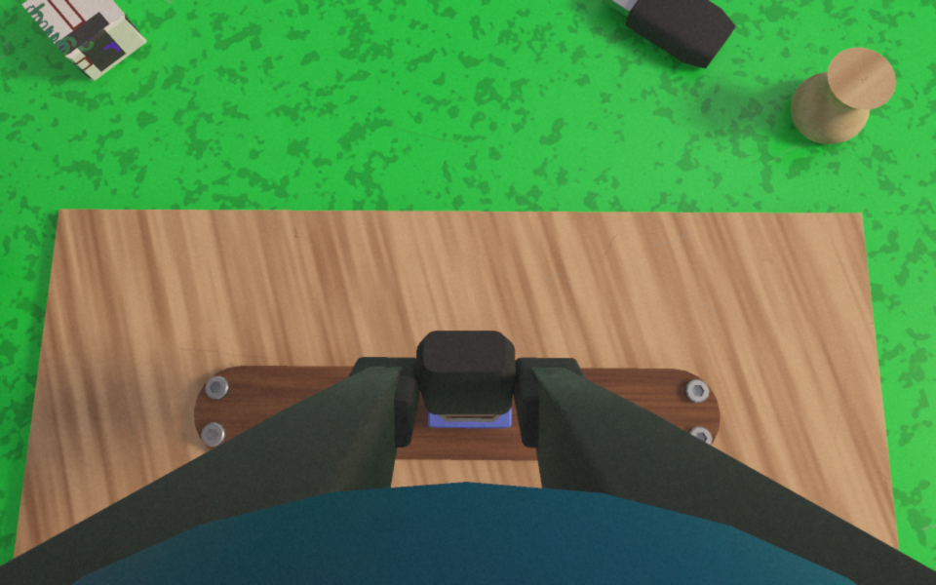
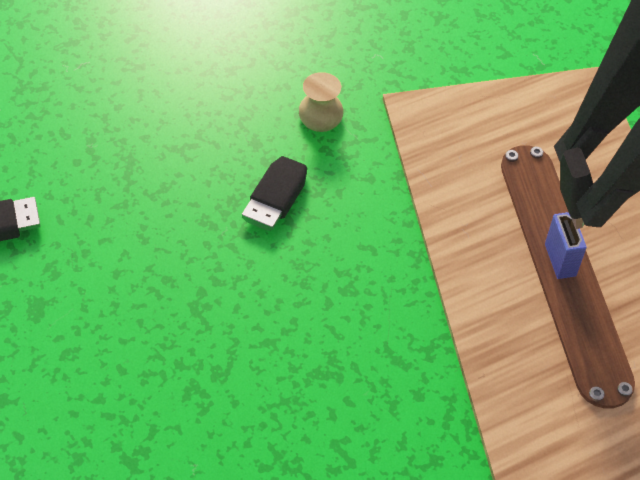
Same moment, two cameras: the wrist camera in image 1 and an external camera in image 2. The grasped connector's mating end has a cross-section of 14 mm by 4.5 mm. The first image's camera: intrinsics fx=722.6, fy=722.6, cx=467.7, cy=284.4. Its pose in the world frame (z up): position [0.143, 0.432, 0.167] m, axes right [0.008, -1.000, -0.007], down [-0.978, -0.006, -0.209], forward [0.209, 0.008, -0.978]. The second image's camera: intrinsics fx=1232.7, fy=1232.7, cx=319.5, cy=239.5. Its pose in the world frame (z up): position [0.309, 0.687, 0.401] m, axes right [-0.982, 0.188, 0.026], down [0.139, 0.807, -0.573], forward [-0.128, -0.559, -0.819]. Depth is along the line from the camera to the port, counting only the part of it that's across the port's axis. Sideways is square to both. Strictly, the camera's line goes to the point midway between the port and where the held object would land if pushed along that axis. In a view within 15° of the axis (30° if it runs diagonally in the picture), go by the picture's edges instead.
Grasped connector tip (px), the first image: x=469, y=404
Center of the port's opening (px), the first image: x=469, y=407
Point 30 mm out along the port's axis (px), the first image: x=468, y=399
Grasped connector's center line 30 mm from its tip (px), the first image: x=465, y=359
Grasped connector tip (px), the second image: x=575, y=213
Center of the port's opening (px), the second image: x=570, y=230
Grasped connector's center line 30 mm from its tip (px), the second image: x=576, y=169
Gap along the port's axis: 11 mm
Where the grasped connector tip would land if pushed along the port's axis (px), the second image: x=570, y=230
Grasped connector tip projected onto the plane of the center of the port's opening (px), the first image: x=469, y=407
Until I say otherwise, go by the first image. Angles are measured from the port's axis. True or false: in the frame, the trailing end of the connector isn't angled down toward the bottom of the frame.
True
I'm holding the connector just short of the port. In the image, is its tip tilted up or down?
Down
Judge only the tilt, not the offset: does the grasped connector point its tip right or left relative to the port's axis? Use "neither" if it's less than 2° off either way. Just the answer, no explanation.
neither
